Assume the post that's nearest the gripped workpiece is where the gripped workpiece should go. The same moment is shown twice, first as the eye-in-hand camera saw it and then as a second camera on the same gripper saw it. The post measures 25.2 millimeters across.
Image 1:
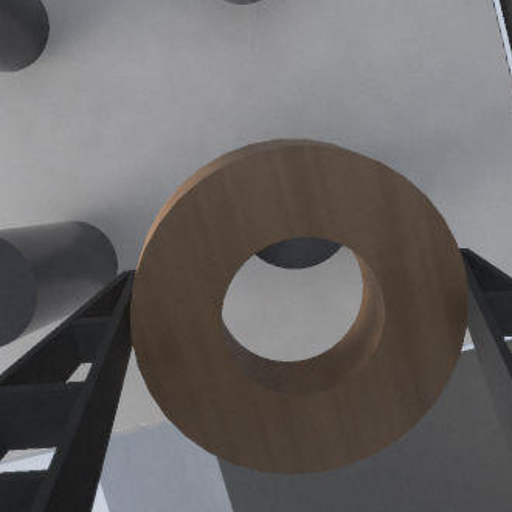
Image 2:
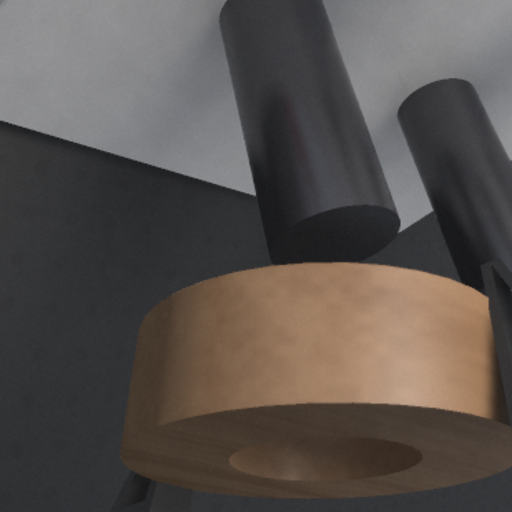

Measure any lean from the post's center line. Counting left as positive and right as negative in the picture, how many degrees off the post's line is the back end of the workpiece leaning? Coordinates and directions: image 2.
13°
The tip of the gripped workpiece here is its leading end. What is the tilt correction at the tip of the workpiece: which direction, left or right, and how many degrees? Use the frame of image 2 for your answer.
Left, 13°
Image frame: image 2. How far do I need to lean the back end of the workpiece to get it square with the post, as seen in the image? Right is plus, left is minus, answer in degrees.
13°
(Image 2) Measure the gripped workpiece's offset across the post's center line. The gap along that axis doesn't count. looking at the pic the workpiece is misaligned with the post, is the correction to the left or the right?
to the right
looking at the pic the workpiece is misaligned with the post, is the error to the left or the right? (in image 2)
to the left
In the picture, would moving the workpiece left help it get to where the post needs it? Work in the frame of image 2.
No
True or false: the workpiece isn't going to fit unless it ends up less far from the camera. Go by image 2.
False
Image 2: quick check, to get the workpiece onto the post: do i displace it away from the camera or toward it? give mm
away from the camera, 13.0 mm
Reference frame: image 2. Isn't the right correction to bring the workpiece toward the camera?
No
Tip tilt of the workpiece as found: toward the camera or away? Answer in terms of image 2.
As found, the tip is tilted 2° away from the camera.
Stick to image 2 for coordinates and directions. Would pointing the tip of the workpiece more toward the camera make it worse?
No
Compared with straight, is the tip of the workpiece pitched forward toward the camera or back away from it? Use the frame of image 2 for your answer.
The tip is pitched back away from the camera.
